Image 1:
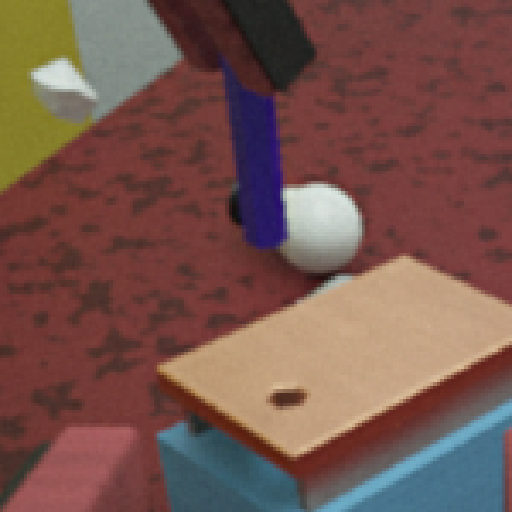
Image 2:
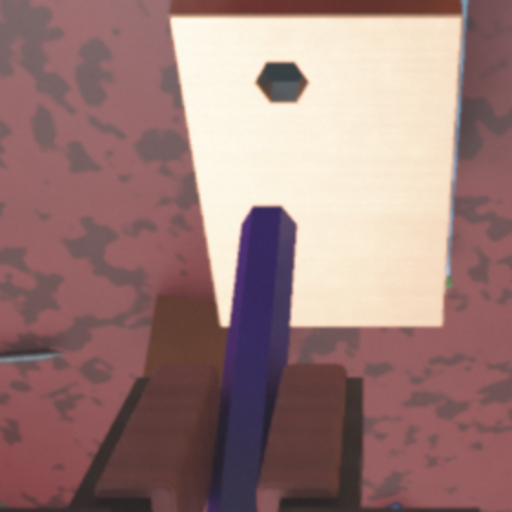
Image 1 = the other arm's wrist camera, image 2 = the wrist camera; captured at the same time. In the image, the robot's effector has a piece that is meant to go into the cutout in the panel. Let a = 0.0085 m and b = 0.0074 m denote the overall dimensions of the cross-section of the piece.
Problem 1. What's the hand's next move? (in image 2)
It's lined up and straight, so push it straight in.
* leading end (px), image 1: (267, 239)
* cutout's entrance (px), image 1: (287, 396)
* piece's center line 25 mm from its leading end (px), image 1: (251, 110)
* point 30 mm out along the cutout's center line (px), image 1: (271, 265)
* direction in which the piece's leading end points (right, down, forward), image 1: [0.01, 0.79, 0.61]
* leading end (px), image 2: (269, 224)
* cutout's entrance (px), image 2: (282, 82)
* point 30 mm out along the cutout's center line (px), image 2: (271, 200)
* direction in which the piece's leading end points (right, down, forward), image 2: [0.00, -0.79, 0.61]
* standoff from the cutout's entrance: 0.036 m
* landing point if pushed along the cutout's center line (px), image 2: (282, 81)
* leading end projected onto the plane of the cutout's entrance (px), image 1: (286, 397)

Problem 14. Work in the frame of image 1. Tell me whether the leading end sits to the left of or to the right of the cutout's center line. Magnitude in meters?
0.000 m
